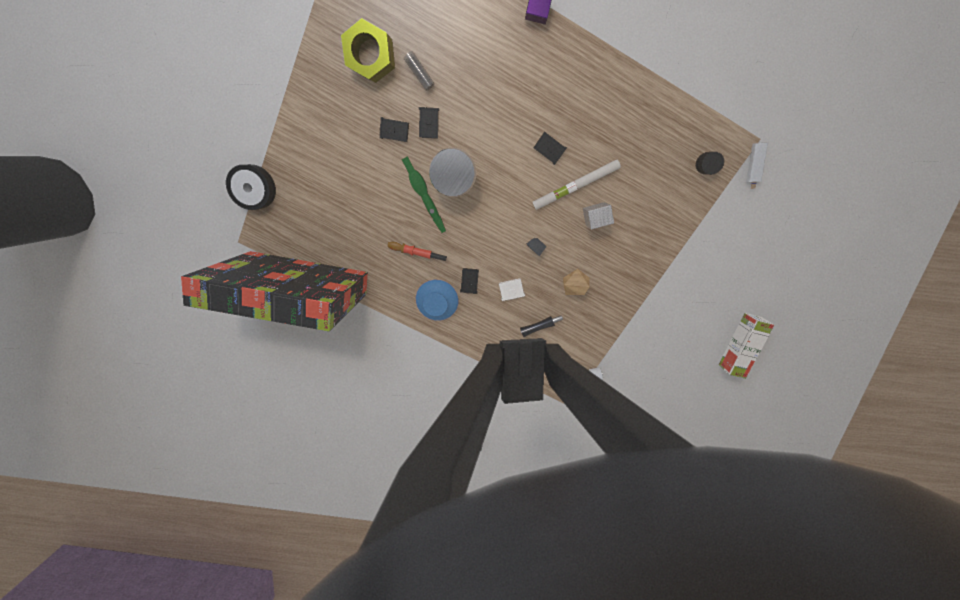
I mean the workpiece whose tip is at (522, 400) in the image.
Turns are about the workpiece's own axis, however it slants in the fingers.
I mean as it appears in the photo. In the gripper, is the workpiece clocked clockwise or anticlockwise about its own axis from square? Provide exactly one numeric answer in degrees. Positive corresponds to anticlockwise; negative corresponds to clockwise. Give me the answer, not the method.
14
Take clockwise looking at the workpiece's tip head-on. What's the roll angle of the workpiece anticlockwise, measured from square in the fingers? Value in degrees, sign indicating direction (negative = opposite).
-14
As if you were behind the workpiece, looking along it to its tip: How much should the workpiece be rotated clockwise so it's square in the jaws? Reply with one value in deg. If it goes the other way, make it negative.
14
